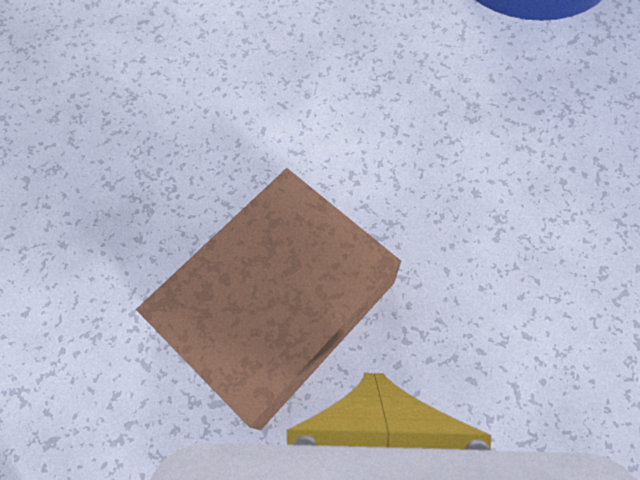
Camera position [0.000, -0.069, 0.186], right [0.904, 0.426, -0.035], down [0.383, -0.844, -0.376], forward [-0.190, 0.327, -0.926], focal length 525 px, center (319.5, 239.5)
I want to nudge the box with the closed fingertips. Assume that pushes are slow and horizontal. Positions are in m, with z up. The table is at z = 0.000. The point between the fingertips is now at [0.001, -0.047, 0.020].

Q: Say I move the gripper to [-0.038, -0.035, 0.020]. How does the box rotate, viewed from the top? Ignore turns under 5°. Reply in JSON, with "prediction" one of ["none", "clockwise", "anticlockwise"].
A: {"prediction": "none"}

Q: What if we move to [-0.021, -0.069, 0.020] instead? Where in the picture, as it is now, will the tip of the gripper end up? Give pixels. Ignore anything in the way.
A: [276, 420]

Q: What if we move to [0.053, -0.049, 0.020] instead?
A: [537, 467]
